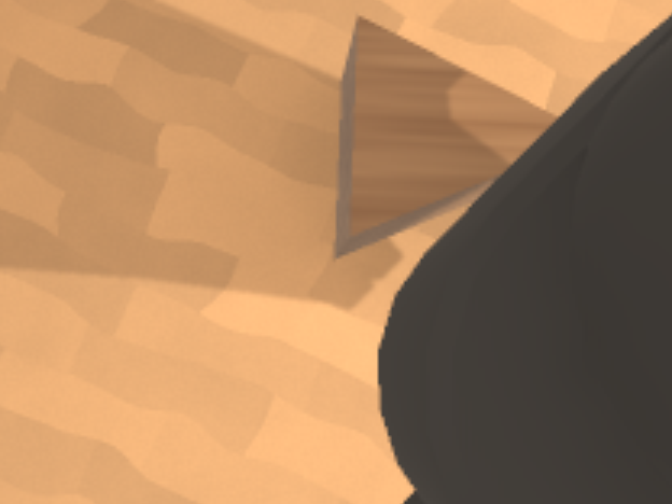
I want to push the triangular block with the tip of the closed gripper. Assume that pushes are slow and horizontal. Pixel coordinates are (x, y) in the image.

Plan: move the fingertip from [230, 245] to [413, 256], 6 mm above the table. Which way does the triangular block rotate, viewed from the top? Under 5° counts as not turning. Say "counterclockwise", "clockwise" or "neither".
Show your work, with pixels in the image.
In the image, it goes mostly right.
The center of mass is at [416, 151]. Projected to the push's height, it's at [406, 165].
The push's line passes below the center of mass.
Pushing right, below the center of mass, turns it counterclockwise.
Answer: counterclockwise
